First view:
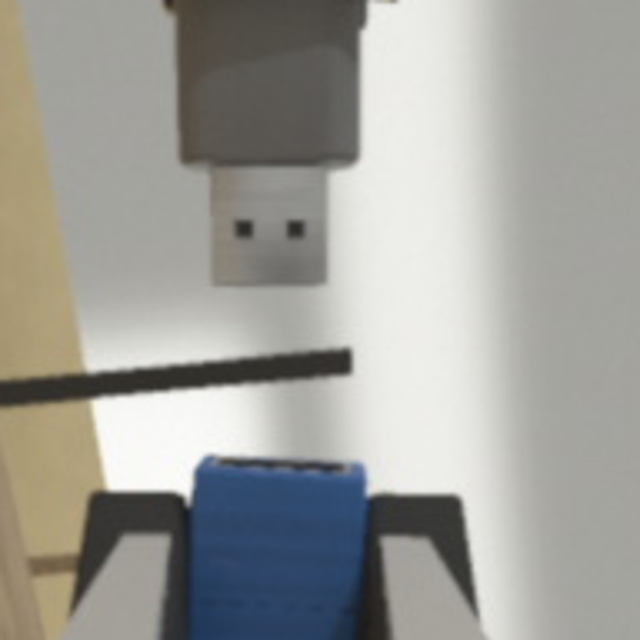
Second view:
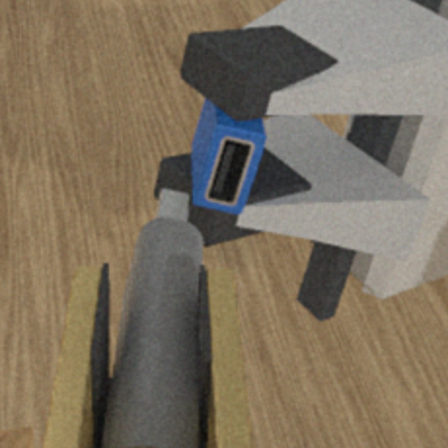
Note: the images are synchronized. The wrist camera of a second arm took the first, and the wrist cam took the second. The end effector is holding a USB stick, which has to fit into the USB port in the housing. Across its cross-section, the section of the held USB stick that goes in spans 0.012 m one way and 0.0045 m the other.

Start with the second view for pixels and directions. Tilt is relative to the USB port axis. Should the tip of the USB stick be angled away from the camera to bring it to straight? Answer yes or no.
yes

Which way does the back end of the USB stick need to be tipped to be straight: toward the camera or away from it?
The back end needs to be tipped toward the camera.

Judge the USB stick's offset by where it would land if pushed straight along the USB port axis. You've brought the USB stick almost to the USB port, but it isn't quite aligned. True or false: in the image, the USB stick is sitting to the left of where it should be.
True

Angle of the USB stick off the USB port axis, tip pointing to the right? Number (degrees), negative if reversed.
+2.3

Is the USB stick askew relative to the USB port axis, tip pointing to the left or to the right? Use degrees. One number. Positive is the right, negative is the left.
+2.3

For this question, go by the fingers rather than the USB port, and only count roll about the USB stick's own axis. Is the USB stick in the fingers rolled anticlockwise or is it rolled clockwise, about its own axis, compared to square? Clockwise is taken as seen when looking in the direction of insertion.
clockwise
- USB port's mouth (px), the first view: (281, 464)
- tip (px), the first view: (270, 286)
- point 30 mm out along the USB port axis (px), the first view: (297, 144)
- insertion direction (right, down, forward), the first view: [-0.05, 0.97, 0.23]
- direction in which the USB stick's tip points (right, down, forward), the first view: [0.01, 0.98, 0.21]
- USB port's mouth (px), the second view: (229, 171)
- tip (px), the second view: (167, 220)
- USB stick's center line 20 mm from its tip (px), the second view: (159, 301)
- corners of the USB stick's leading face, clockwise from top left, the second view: (161, 187), (189, 193), (172, 253), (146, 247)
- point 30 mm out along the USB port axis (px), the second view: (239, 268)
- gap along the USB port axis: 17.1 mm
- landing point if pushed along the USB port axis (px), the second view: (168, 170)
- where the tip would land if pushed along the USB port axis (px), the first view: (263, 447)
